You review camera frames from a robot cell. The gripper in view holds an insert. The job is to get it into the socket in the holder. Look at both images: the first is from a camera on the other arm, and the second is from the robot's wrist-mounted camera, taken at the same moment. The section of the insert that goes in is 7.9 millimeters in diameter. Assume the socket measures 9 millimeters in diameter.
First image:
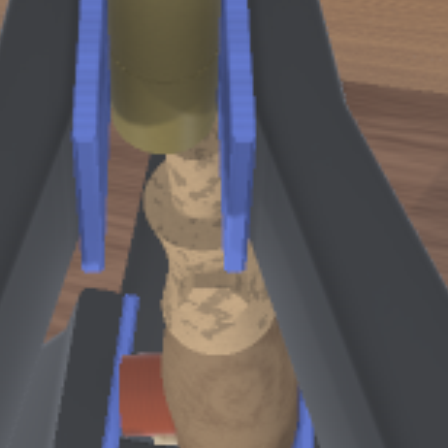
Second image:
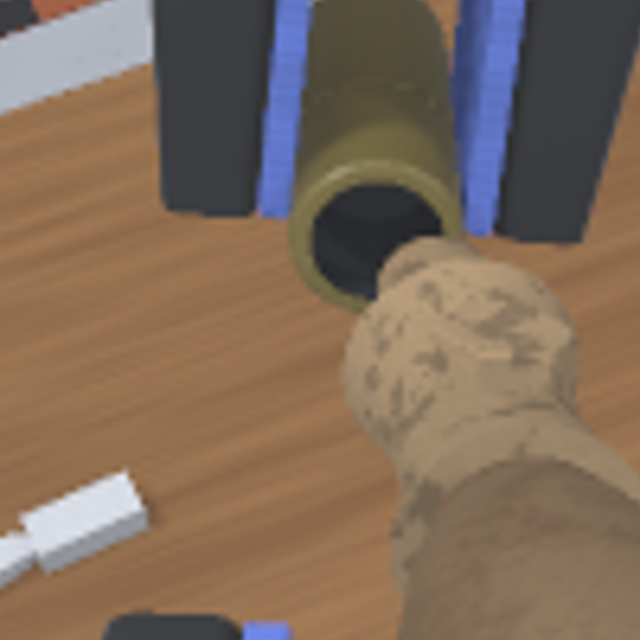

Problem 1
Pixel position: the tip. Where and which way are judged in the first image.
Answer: [196, 133]
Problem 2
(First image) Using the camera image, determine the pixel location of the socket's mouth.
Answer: [164, 111]
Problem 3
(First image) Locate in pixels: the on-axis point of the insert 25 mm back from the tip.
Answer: [214, 266]
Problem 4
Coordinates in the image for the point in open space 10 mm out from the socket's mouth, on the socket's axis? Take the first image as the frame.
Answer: [164, 164]
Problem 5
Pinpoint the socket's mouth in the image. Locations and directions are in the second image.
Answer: [377, 241]
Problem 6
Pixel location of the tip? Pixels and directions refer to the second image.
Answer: [435, 287]
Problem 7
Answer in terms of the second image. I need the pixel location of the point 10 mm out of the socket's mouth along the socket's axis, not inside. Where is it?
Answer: [380, 317]
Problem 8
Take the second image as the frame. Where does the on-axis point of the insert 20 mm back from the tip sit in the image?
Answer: [486, 436]
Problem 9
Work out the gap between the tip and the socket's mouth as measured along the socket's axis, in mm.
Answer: 4.6
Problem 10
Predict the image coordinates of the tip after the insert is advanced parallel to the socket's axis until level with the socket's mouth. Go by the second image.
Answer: [432, 253]
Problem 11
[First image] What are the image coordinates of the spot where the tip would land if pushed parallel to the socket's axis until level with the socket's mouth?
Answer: [197, 107]
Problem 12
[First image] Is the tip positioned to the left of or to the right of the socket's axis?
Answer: Right
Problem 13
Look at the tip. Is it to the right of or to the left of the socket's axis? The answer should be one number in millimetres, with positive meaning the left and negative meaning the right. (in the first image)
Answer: -3.7
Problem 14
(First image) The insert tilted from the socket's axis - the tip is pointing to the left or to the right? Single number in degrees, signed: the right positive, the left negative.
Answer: -6
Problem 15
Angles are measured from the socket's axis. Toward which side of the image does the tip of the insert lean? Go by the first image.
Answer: Left
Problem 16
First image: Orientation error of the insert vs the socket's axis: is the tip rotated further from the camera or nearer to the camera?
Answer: Further
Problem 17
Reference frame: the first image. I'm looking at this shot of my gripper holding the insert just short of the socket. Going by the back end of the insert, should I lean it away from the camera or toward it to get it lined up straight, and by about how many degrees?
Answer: Away from the camera, 4°
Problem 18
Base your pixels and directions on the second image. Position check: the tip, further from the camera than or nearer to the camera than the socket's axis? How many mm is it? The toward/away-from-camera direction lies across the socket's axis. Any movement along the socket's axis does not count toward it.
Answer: 1.1 mm further
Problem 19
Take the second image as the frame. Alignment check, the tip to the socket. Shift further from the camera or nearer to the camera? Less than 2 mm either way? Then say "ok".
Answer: ok
